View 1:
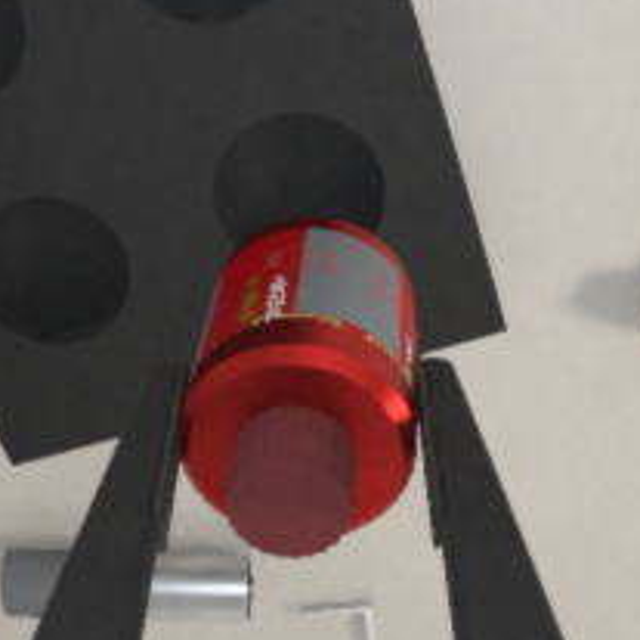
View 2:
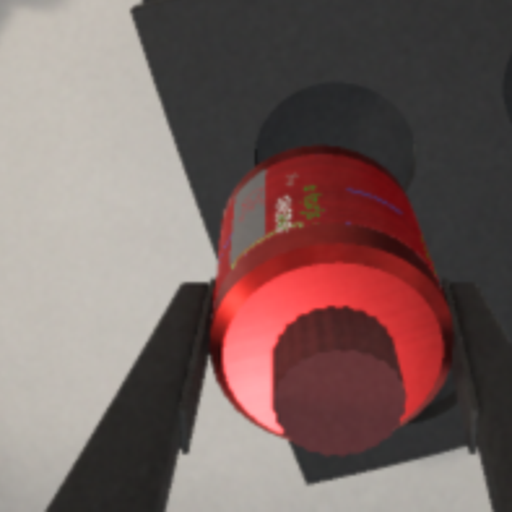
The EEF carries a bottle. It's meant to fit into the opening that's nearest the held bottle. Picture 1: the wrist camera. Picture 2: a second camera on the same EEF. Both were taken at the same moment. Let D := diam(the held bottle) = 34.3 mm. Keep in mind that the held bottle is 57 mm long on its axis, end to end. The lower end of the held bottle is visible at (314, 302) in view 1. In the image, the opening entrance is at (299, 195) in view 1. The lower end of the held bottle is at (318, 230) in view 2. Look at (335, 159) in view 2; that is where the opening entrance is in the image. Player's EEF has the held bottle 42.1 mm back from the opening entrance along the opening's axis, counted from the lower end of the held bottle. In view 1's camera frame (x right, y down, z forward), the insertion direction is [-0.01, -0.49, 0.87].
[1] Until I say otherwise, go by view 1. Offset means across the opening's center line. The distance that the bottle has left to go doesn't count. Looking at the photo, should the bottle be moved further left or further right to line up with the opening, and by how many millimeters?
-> Further left, 3.5 mm
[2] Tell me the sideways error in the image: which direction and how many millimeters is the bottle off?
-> Right, 3.5 mm
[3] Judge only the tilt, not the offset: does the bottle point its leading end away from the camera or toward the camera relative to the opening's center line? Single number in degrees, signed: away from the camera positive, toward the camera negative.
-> 0
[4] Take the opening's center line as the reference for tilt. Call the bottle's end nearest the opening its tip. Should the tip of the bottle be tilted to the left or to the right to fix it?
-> The tip should be tilted to the left.
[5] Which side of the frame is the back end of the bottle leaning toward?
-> Left
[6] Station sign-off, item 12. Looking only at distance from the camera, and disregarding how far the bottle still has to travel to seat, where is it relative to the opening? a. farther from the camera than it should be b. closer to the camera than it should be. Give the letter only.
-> a
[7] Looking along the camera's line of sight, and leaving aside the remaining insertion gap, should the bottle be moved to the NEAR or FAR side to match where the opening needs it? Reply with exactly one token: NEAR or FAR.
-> NEAR
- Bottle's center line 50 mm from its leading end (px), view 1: (292, 479)
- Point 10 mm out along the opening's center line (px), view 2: (335, 175)
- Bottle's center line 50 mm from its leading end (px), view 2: (336, 377)
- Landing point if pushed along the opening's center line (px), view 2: (320, 151)
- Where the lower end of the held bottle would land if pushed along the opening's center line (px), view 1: (315, 203)
